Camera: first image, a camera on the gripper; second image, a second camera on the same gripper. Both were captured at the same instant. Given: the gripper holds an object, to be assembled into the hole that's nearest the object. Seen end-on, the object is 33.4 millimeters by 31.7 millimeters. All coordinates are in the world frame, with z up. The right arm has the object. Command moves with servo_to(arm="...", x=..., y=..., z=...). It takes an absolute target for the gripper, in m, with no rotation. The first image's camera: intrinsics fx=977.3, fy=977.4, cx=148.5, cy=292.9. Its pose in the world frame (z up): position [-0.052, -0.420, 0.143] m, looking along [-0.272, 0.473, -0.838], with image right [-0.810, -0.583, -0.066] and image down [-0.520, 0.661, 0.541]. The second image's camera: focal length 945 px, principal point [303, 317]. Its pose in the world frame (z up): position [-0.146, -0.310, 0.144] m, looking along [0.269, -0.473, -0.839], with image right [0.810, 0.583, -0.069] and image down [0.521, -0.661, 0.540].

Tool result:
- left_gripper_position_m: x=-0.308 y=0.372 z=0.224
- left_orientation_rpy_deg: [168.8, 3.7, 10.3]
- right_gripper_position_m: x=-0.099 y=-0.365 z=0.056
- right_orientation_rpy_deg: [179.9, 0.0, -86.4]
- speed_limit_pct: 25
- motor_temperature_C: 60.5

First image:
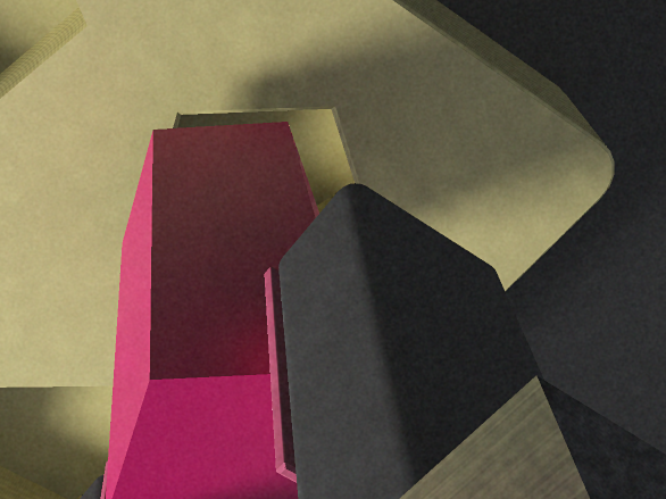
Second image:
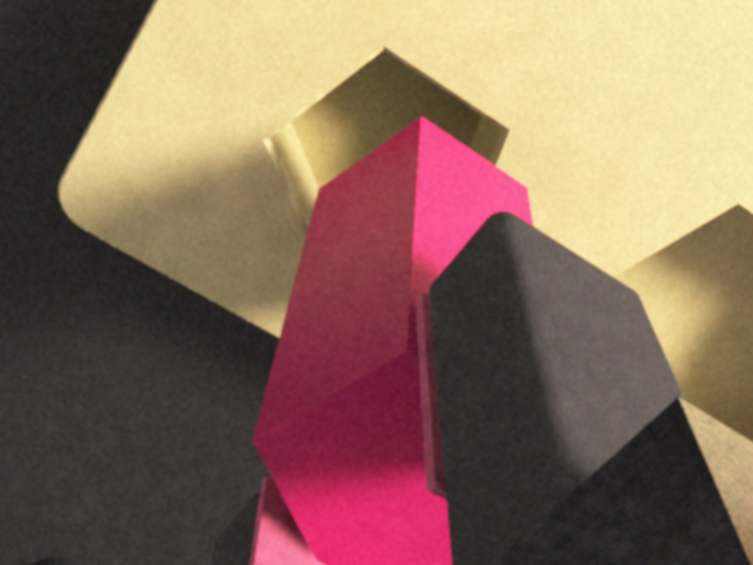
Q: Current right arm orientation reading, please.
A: [179.9, 0.0, -86.4]

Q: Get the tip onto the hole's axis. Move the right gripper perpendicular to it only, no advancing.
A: servo_to(arm="right", x=-0.106, y=-0.365, z=0.056)

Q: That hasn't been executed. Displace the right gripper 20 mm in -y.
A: servo_to(arm="right", x=-0.099, y=-0.385, z=0.056)
